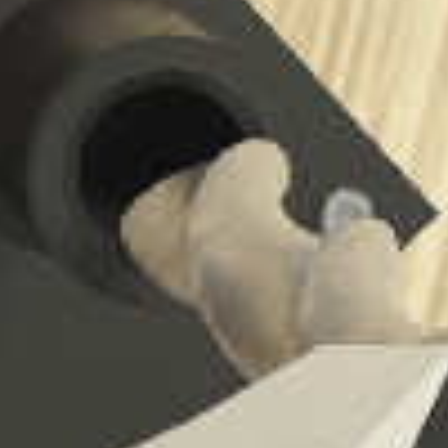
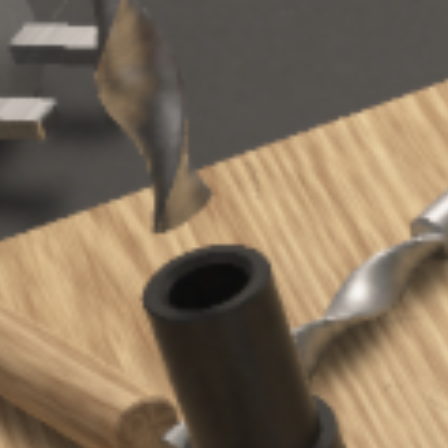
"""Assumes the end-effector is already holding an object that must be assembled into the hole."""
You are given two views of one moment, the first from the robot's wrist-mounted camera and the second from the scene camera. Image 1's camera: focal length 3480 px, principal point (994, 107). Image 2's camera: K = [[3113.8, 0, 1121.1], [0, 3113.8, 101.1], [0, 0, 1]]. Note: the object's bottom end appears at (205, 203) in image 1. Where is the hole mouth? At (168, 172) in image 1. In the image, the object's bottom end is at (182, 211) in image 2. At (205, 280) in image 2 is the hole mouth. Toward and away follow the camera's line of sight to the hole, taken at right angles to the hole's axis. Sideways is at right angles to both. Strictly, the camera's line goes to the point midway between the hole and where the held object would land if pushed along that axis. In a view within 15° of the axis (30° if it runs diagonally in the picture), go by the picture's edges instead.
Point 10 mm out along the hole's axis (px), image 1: (202, 202)
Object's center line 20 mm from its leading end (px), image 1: (285, 273)
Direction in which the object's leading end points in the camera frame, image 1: [-0.40, -0.14, 0.91]
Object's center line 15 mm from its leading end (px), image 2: (147, 109)
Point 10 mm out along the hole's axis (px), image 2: (183, 215)
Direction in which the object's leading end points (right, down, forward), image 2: [0.10, 0.82, 0.56]
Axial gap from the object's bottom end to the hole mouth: 10.6 mm
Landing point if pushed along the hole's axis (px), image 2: (205, 280)
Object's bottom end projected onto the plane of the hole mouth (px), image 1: (168, 172)
